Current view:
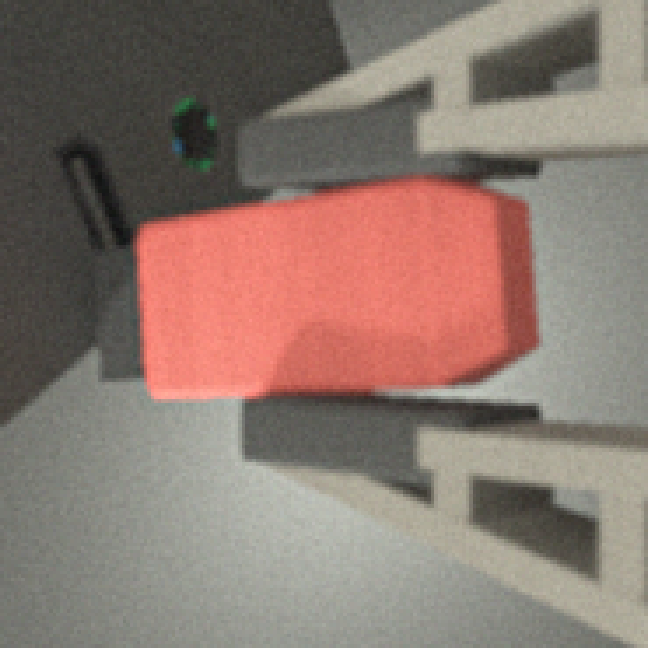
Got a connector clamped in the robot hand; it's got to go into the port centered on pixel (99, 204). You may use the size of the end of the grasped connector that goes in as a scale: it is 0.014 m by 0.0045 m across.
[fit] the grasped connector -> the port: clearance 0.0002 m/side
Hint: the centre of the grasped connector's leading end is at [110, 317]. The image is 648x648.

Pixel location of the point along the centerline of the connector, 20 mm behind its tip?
[246, 302]

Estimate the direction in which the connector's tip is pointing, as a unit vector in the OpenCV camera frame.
[-0.66, 0.09, 0.74]

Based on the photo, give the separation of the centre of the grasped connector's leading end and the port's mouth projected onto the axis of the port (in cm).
0.30

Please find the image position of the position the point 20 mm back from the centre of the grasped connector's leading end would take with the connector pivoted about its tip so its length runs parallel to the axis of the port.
[258, 308]

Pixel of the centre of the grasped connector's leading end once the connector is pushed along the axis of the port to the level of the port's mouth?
[91, 318]

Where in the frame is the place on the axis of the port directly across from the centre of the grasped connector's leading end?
[119, 202]

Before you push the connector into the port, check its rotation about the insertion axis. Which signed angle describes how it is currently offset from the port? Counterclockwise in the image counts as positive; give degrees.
-29°

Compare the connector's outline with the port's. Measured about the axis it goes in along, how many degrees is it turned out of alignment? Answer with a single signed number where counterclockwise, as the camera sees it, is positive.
-29 degrees

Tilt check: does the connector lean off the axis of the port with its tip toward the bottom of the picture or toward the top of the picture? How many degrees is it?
2° down

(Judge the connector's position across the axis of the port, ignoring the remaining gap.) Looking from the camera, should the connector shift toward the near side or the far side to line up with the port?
Far side

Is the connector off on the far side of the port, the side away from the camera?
No

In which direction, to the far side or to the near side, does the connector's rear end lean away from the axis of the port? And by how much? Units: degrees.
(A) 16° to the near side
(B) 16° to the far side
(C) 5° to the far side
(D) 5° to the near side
D

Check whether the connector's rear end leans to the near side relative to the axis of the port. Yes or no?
Yes
